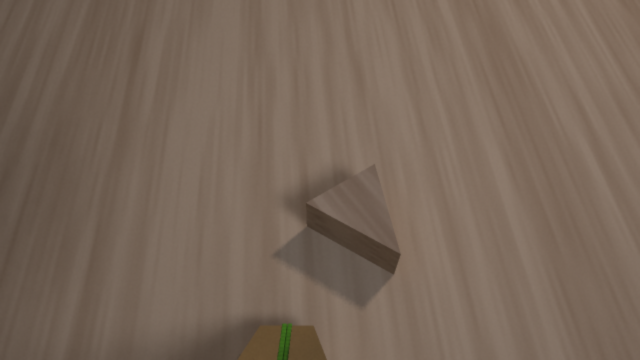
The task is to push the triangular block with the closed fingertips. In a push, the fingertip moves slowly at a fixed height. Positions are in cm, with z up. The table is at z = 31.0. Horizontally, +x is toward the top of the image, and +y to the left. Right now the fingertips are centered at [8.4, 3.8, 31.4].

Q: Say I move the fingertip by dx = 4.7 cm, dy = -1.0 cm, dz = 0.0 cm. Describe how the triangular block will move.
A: It slides, and turns clockwise by about 35° (seen from above).
